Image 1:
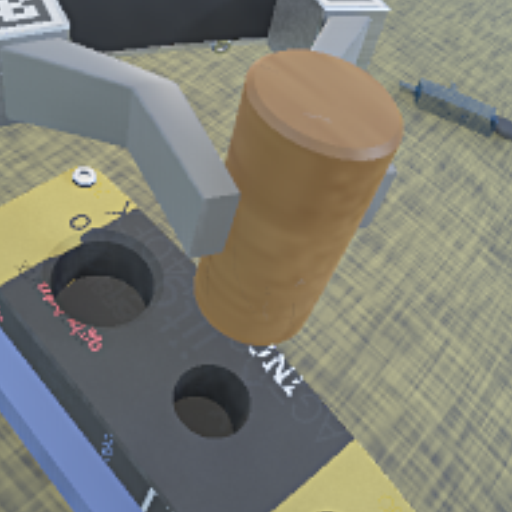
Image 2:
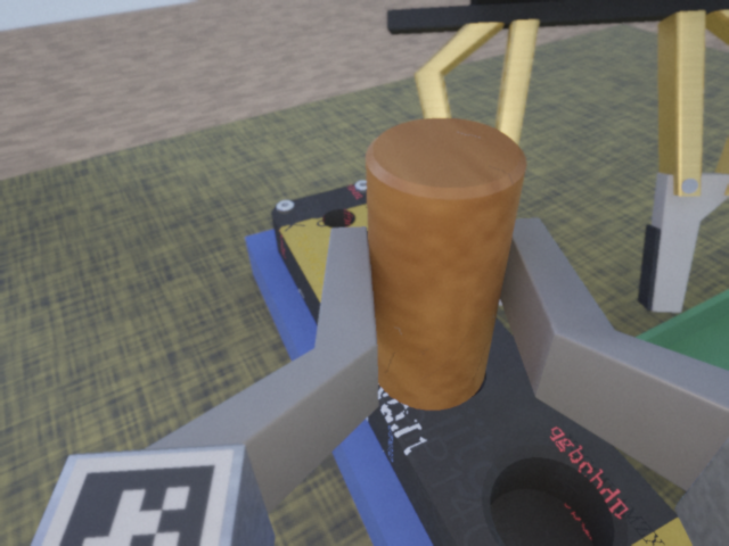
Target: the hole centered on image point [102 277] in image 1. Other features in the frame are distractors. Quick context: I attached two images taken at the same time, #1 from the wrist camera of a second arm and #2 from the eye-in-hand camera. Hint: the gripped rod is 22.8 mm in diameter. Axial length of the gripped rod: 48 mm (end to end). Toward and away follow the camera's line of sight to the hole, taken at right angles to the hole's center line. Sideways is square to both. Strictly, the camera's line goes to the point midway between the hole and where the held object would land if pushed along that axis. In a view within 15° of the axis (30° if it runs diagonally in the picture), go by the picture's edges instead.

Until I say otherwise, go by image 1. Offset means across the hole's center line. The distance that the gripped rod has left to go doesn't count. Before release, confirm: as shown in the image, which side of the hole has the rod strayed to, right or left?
Right
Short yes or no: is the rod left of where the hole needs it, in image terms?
No
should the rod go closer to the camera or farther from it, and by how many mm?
farther from the camera, 8 mm
